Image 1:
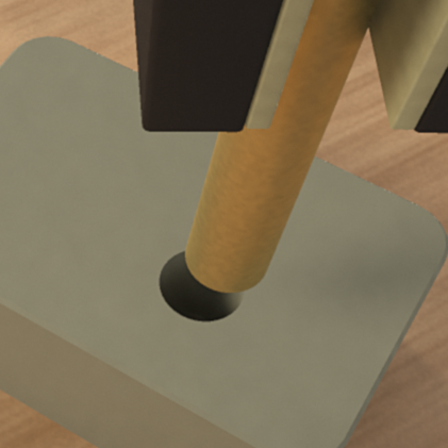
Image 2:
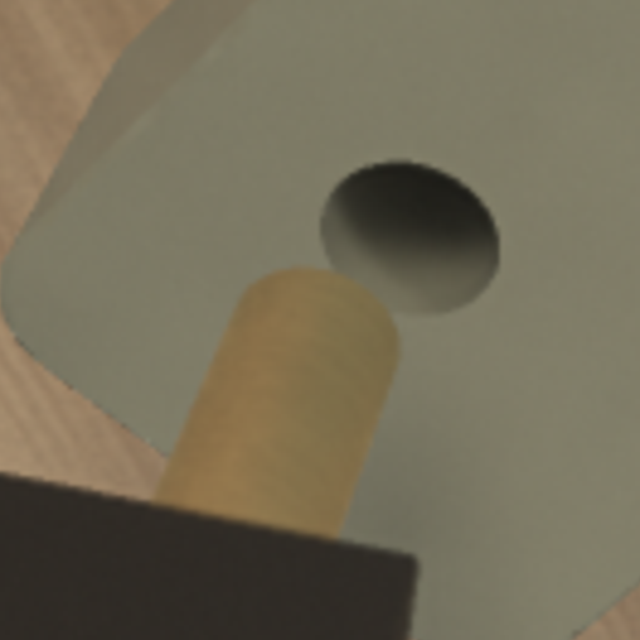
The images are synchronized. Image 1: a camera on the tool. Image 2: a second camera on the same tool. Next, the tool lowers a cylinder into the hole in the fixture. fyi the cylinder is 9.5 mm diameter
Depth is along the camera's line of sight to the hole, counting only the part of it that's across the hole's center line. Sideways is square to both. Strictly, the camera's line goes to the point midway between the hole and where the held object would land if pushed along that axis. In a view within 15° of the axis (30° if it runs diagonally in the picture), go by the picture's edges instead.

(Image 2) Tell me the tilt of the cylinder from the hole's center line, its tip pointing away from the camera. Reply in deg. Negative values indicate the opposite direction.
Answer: 0
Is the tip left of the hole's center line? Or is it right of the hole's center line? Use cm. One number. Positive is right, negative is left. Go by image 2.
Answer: -0.30
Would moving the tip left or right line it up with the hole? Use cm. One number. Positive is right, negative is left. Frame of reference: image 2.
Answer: 0.30
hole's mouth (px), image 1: (201, 284)
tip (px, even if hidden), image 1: (225, 259)
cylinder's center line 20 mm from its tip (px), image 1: (263, 151)
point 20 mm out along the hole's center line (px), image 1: (232, 189)
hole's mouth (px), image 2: (410, 239)
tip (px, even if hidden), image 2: (318, 333)
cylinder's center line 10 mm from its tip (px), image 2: (280, 430)
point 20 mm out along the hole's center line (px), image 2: (343, 424)
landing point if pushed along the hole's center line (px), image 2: (355, 238)
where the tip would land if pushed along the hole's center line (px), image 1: (209, 306)
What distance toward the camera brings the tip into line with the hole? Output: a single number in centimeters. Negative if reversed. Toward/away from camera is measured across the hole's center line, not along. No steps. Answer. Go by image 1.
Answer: -0.27
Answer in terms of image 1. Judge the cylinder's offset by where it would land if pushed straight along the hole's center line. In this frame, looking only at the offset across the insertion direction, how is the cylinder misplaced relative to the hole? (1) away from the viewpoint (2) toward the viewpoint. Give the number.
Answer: 2
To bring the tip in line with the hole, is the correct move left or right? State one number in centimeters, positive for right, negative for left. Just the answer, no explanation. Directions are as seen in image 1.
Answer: -0.18
